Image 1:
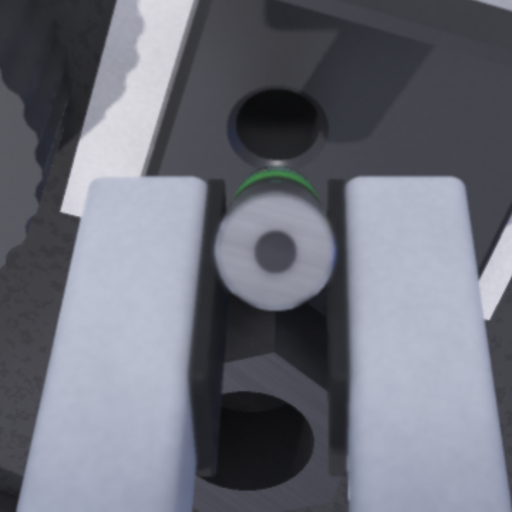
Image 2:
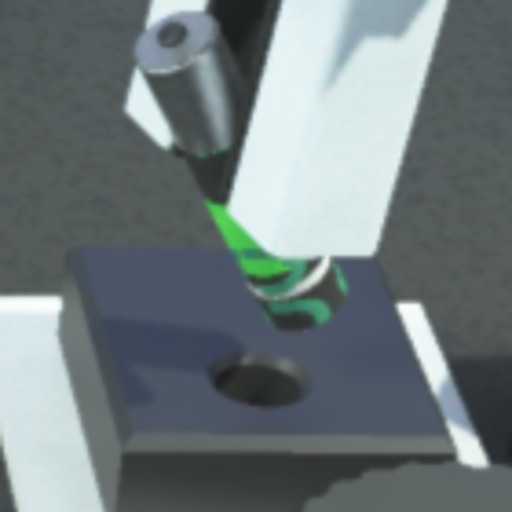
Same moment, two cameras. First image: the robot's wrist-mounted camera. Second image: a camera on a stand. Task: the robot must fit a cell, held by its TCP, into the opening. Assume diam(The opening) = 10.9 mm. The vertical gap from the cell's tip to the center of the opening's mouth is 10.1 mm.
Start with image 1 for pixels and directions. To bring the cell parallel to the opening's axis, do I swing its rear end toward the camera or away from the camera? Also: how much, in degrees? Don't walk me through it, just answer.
Away, 30°
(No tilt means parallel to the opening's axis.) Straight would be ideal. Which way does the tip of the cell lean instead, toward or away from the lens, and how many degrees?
Away from the lens, 30°
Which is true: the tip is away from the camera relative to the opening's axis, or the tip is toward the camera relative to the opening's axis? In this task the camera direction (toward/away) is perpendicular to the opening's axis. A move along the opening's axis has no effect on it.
Away
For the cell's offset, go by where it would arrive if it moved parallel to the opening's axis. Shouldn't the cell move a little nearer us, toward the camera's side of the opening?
Yes
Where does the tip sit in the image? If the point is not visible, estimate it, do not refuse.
(276, 207)
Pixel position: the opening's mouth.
(277, 129)
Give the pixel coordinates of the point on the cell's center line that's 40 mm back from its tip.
(275, 245)
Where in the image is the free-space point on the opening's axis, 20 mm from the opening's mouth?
(274, 221)
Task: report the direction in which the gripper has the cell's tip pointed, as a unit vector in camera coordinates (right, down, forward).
[-0.03, 0.00, 1.00]
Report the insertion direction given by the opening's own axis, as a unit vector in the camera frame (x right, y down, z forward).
[-0.01, -0.50, 0.86]
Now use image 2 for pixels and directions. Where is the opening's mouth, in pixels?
(259, 379)
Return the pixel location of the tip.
(306, 302)
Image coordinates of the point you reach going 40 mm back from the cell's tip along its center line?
(186, 64)
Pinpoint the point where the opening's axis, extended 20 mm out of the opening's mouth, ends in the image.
(279, 236)
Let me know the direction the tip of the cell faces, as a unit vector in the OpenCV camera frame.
[0.41, 0.69, 0.60]
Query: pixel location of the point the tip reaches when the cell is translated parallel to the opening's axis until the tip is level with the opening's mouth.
(295, 373)
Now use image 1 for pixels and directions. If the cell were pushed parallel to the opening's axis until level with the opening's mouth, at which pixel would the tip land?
(277, 163)
